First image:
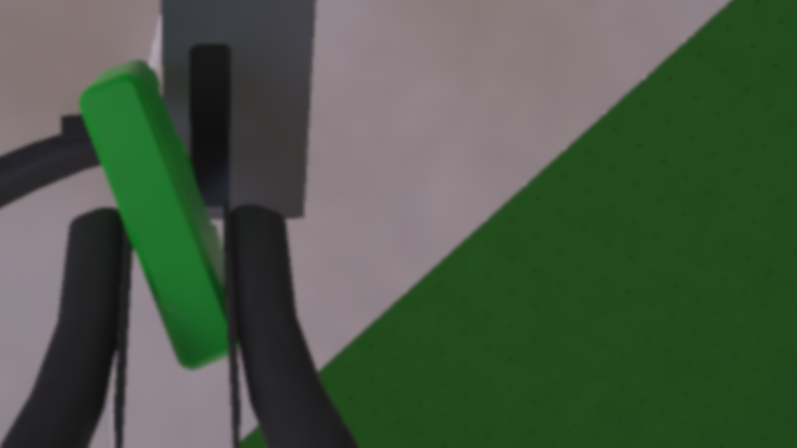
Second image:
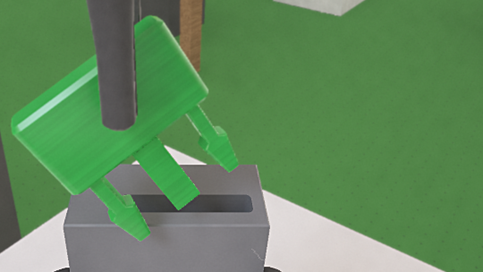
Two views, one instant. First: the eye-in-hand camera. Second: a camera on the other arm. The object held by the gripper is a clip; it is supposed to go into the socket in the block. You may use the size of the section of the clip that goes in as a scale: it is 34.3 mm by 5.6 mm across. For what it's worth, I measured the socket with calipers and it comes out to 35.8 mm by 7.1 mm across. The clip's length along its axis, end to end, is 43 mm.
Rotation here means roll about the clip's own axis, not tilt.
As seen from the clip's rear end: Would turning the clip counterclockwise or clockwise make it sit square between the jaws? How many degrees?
clockwise, 21°

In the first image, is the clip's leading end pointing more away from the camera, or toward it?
away
